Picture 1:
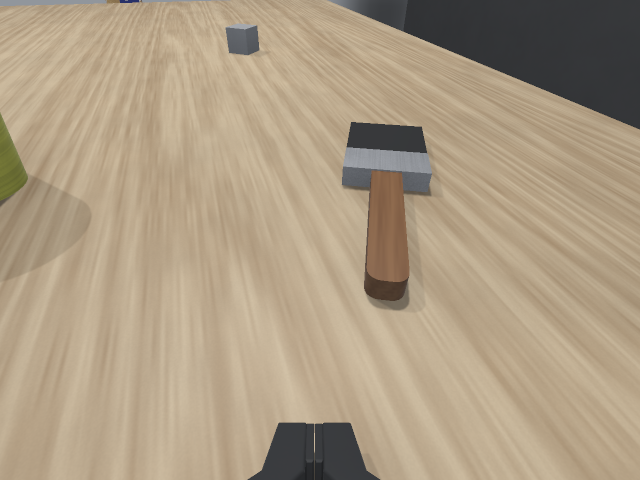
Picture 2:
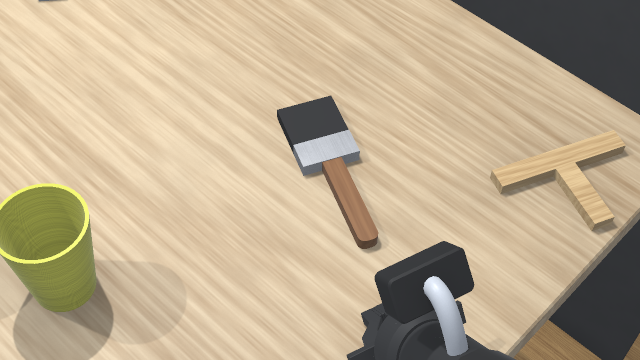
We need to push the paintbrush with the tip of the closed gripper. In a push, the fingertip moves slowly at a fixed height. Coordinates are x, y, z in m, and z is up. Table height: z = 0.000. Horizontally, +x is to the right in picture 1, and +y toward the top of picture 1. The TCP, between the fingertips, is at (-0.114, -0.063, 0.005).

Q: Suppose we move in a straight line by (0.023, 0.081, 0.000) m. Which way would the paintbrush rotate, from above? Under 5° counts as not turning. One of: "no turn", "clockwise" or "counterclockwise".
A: no turn

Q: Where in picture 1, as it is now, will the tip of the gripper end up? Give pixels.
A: (364, 253)

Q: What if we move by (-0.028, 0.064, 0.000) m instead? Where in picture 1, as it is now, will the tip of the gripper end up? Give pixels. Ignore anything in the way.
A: (252, 278)

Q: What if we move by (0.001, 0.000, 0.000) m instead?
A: (317, 439)
